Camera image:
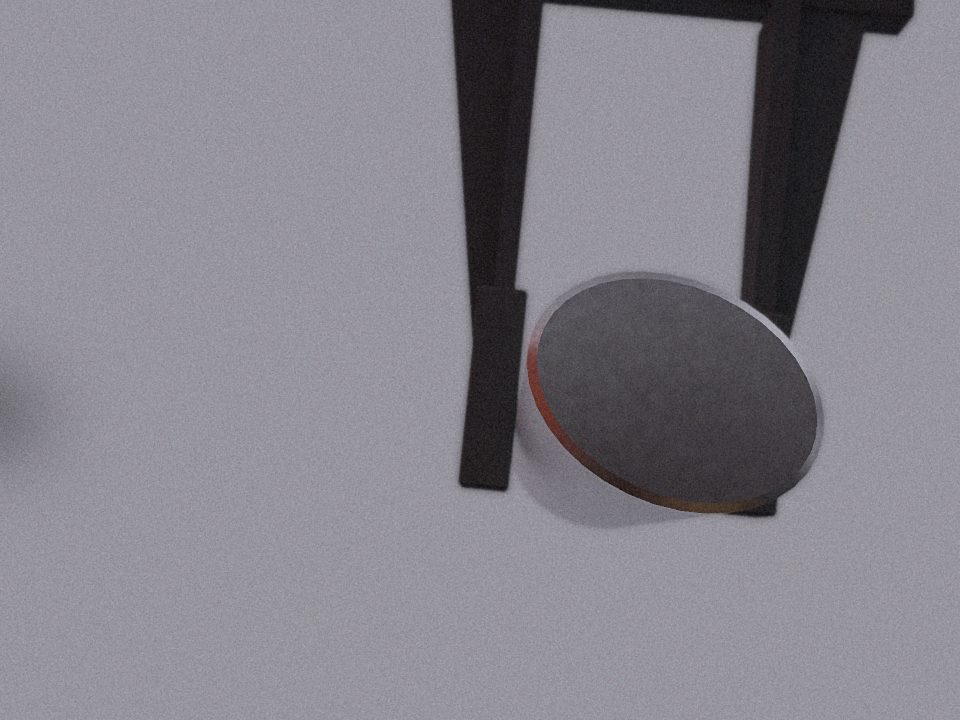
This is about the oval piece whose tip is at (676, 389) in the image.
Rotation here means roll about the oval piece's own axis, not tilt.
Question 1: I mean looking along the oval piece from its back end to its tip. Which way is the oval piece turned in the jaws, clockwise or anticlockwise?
anticlockwise
